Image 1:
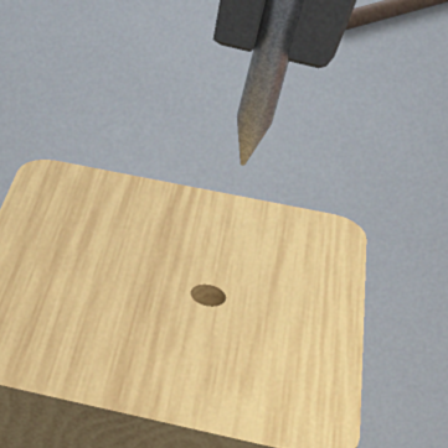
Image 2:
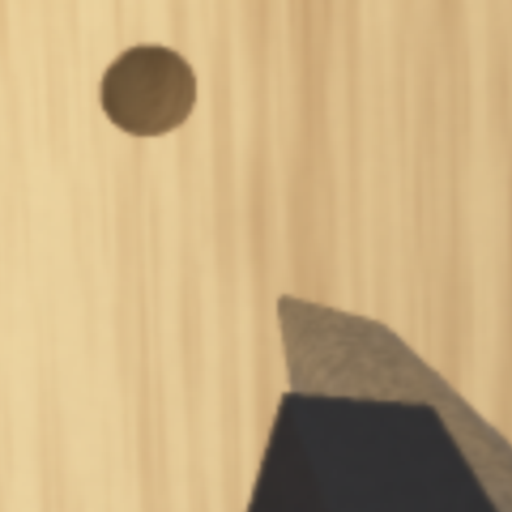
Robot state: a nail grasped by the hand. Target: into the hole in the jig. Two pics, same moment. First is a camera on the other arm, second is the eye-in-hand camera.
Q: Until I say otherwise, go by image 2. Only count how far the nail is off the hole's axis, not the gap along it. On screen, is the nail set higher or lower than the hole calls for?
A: lower
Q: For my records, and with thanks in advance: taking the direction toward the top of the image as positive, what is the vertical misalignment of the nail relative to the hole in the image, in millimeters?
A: -4.0 mm
